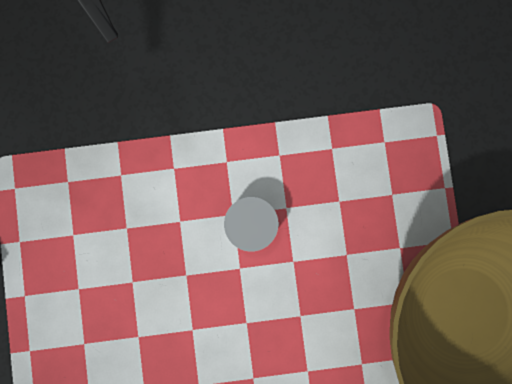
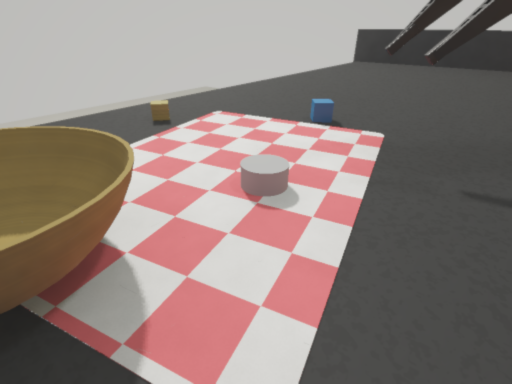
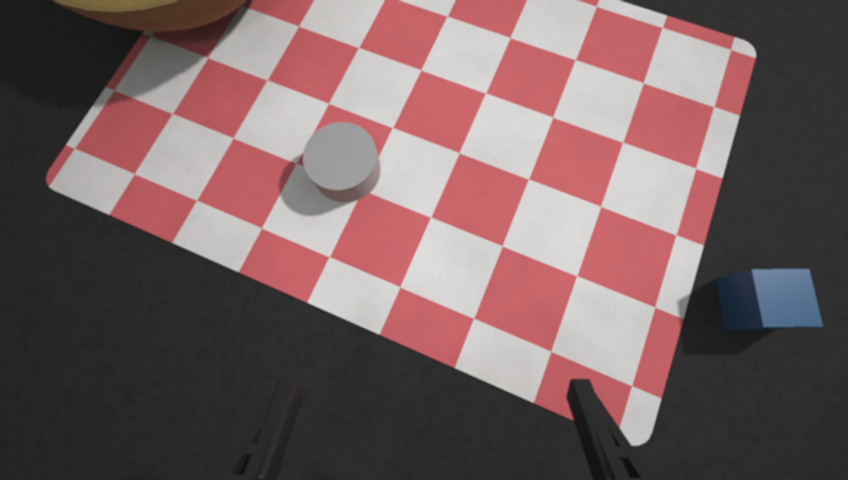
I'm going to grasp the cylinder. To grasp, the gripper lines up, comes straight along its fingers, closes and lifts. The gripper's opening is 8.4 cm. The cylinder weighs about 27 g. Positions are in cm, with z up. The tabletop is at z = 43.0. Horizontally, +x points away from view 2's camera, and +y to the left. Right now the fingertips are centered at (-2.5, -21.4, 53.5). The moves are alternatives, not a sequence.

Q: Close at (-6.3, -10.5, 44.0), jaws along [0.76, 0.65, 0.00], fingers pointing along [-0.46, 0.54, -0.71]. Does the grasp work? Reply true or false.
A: false

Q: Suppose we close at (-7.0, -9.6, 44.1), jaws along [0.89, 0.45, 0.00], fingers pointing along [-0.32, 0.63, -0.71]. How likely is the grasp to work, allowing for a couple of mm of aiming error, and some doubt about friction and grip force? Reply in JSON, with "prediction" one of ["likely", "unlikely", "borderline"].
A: {"prediction": "likely"}

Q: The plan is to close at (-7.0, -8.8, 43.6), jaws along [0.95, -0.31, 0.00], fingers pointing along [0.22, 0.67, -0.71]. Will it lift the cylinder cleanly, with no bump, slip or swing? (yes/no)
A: yes

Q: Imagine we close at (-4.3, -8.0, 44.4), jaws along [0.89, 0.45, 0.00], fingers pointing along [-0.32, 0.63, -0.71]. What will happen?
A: A finger hits the cylinder on the way in.

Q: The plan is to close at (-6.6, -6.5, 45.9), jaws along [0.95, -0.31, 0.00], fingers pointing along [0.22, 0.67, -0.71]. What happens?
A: The fingers miss it, and close on air.

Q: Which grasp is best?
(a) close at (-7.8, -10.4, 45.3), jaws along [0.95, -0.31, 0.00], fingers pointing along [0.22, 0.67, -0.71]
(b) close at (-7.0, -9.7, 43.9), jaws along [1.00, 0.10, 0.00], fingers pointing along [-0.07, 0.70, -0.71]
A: (b)

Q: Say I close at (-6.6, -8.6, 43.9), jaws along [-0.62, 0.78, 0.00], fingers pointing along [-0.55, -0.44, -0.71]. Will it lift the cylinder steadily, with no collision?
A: Yes.

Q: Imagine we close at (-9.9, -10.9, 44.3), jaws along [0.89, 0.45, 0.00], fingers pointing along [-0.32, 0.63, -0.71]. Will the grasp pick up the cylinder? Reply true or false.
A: false

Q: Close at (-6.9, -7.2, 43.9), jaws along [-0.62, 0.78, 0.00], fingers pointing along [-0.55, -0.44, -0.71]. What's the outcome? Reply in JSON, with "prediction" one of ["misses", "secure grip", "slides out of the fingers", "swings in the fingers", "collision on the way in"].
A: {"prediction": "slides out of the fingers"}

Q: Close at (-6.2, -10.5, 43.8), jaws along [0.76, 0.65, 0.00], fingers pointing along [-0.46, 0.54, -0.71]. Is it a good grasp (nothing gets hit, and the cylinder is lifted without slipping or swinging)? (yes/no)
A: no

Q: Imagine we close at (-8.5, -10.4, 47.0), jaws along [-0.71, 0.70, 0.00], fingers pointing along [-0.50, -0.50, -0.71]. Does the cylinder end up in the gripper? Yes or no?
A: No

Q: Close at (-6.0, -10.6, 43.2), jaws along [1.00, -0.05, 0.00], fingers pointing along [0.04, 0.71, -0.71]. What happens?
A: A finger hits the table on the way in.

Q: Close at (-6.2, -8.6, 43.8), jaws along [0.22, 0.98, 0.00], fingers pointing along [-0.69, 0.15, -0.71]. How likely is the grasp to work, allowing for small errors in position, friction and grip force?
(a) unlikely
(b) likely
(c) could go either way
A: c
